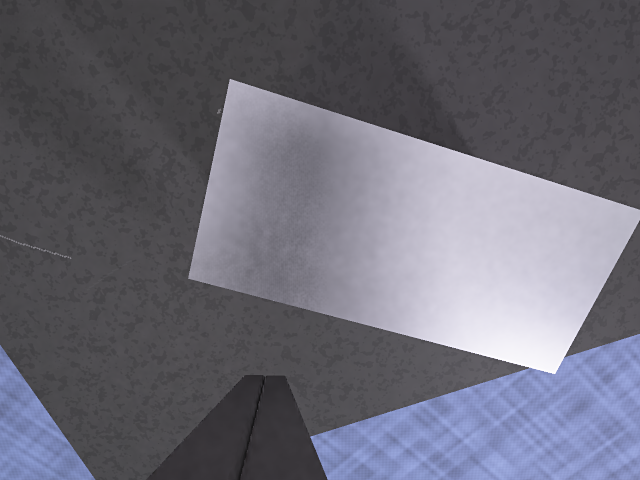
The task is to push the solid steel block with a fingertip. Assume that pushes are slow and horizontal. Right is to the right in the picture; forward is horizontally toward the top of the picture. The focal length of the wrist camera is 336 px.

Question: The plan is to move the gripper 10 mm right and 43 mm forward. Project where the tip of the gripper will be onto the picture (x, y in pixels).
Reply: (301, 207)

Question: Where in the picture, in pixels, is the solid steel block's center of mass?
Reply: (383, 216)

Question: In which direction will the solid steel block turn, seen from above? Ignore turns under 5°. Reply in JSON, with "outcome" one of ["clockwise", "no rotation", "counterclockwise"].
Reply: {"outcome": "clockwise"}

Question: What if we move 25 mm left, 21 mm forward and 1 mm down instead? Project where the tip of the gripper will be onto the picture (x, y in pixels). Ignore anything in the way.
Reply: (151, 303)
